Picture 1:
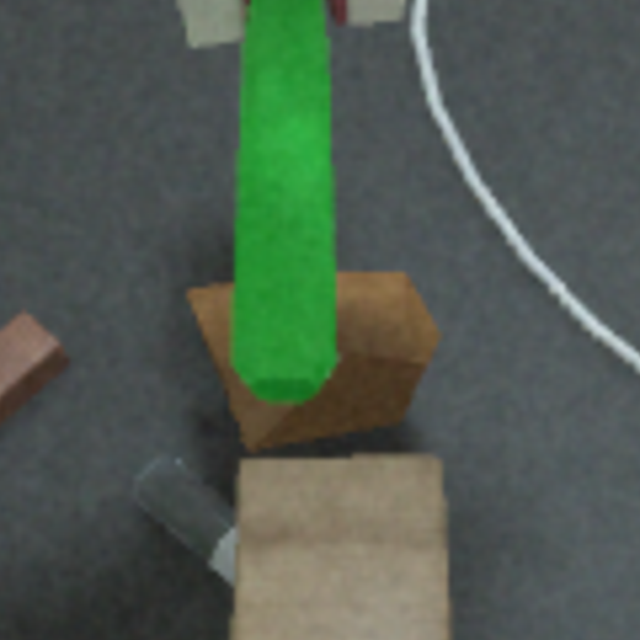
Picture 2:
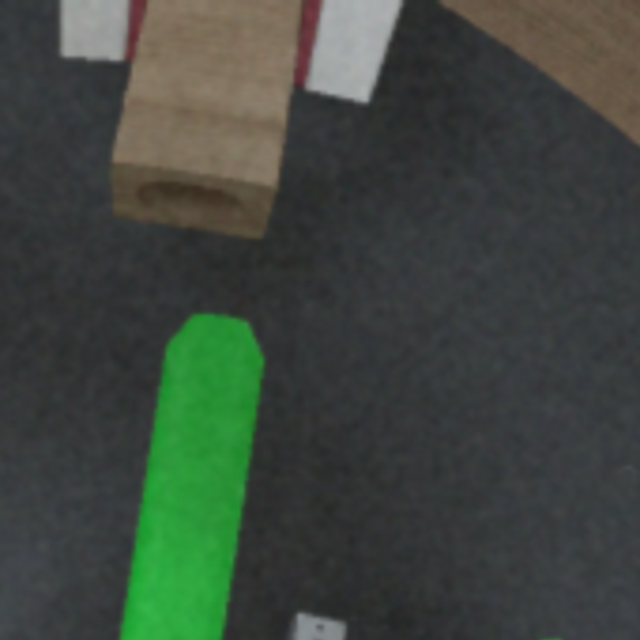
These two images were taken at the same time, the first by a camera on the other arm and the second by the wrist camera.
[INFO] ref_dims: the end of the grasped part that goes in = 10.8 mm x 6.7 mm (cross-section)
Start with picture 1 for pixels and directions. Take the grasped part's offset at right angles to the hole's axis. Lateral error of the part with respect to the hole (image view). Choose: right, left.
Left

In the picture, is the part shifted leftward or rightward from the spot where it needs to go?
It's shifted leftward.

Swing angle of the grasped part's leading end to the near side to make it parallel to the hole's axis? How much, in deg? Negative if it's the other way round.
0

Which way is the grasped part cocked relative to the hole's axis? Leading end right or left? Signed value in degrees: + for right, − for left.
+1

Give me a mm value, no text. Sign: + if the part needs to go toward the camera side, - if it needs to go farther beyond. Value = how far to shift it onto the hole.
2.0

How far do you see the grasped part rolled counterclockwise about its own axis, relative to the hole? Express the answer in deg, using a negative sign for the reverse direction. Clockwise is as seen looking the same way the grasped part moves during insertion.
+4
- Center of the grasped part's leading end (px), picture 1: [284, 389]
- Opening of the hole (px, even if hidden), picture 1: [341, 500]
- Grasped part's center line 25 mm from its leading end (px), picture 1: [284, 216]
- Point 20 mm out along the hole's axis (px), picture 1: [339, 337]
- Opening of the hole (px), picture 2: [190, 201]
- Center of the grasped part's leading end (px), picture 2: [219, 322]
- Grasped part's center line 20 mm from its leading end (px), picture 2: [194, 485]
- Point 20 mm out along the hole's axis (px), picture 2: [163, 350]
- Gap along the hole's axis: 14.7 mm
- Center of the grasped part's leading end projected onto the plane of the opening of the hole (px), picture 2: [237, 216]
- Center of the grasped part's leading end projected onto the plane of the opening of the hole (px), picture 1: [281, 512]

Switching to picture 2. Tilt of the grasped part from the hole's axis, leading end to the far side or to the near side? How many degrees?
0 deg

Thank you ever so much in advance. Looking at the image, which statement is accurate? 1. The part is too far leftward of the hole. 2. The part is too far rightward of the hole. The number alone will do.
2

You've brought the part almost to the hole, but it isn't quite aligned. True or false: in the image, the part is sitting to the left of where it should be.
False

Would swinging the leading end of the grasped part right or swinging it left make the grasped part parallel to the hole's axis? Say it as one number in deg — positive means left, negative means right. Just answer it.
-1
